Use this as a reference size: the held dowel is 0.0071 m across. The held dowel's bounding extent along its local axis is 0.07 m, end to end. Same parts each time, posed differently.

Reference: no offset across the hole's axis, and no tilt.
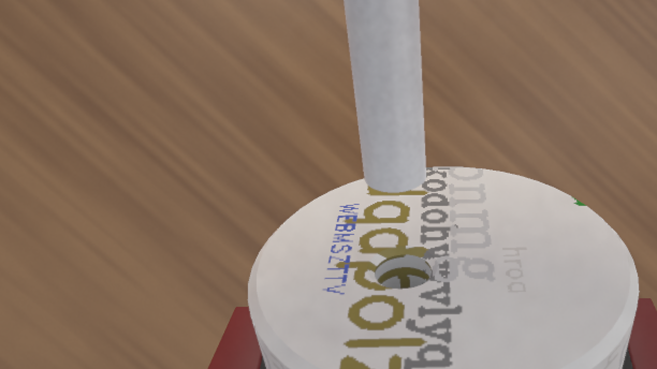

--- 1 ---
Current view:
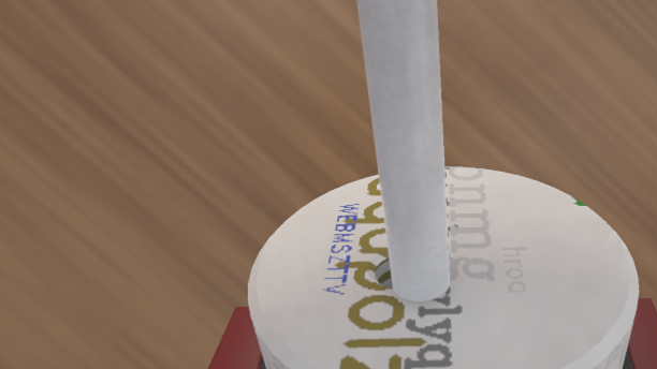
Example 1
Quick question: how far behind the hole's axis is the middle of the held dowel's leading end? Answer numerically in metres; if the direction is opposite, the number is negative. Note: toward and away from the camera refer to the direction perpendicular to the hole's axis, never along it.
-0.004

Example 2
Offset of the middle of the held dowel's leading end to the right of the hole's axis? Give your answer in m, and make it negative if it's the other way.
0.002

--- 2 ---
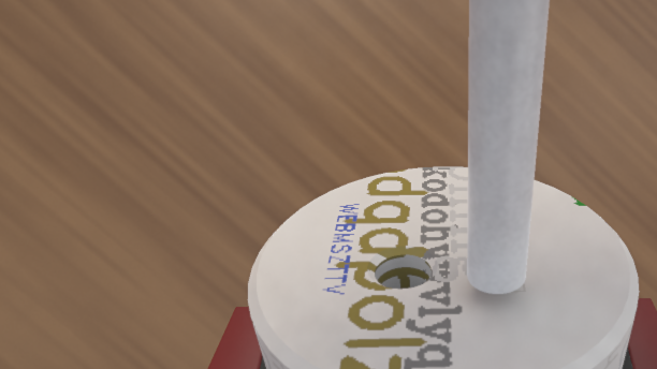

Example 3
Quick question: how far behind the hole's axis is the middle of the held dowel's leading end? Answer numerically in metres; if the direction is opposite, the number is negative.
-0.006

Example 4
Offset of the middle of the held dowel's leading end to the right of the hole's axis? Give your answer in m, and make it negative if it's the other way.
0.012

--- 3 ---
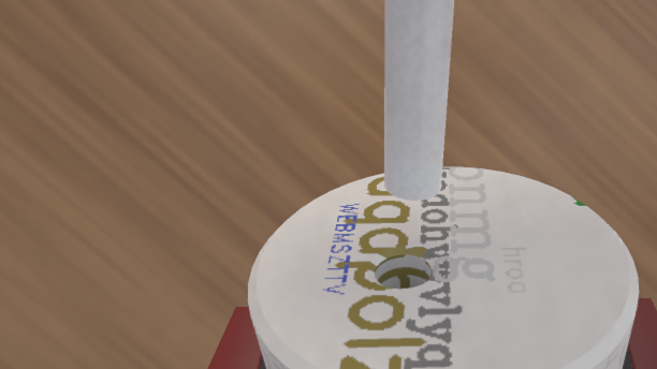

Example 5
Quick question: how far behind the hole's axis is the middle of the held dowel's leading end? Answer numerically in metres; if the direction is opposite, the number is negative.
0.005

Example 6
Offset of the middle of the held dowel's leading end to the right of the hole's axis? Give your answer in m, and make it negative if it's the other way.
0.002

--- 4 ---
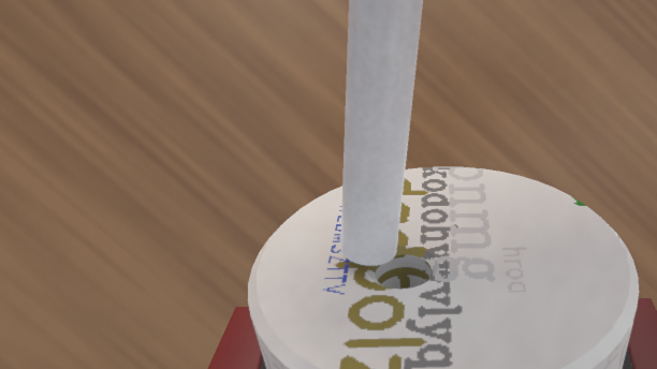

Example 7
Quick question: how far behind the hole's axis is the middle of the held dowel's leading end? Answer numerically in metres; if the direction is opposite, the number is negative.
0.002

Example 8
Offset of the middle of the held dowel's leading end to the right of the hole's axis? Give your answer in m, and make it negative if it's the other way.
-0.004
